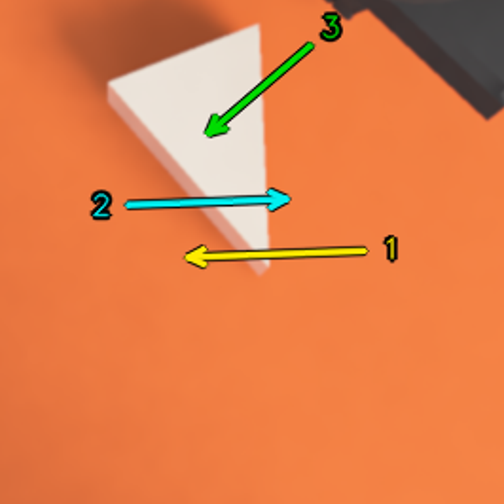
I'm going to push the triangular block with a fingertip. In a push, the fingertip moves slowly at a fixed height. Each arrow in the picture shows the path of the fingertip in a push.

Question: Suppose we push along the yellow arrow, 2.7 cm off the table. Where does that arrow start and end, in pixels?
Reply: From (364, 250) to (188, 257)

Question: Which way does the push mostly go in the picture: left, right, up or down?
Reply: left

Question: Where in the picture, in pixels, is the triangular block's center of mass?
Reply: (208, 132)

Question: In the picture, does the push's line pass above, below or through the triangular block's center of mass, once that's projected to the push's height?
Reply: Below it

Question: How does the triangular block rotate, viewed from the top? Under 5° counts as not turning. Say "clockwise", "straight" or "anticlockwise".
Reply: clockwise
